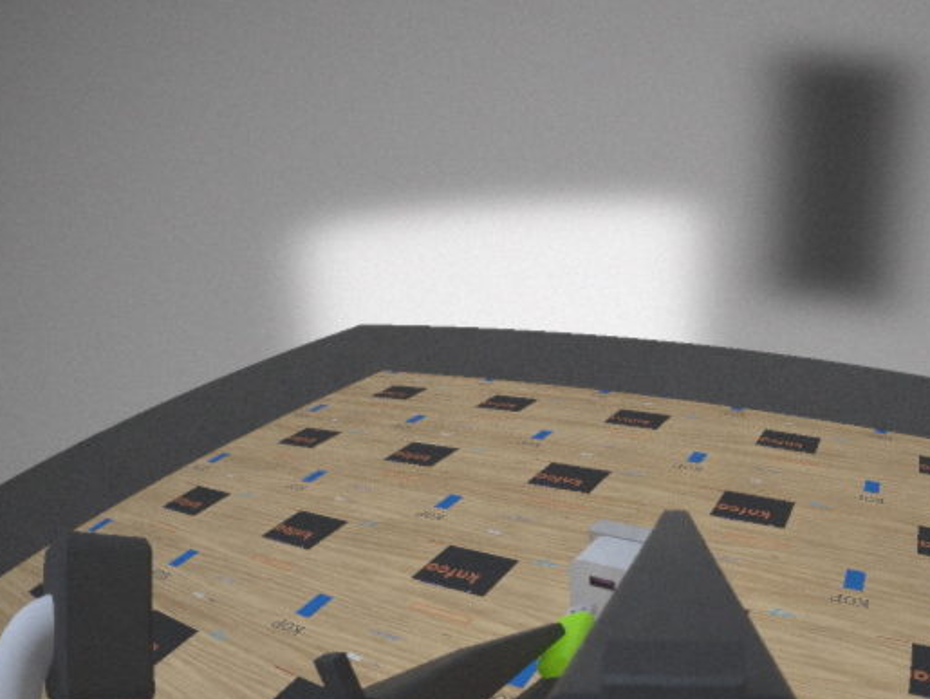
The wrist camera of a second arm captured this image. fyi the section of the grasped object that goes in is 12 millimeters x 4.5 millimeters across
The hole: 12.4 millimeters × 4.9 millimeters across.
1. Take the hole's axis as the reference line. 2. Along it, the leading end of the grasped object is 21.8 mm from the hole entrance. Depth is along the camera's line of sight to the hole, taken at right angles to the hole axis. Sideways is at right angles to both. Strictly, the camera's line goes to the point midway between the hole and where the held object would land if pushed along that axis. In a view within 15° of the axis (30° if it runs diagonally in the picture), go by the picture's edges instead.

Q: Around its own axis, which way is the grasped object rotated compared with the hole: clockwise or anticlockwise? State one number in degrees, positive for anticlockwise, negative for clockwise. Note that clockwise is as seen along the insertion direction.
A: +23

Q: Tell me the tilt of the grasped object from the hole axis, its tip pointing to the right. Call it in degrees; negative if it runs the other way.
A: -7

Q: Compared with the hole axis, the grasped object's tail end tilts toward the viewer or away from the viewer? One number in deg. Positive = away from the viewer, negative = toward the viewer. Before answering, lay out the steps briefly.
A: Tip at (583, 608)
30 mm back along its center line: (565, 645)
If it were straight, that would be at (549, 648)
The difference has a component of 10.8 px toward the viewer
At about 1.7 px/mm, that's 10.8 / 1.7 = 6.4 mm
Its tail end leans asin(6.4 / 30) = 12° that way, so its tip points away from the viewer
Answer: -12
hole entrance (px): (602, 583)
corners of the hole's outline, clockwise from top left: (589, 575), (614, 581), (614, 591), (590, 585)
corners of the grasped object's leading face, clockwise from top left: (569, 607), (594, 600), (598, 609), (573, 616)
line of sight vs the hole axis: 41°
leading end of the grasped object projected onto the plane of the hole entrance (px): (605, 582)
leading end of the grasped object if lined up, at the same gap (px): (580, 608)
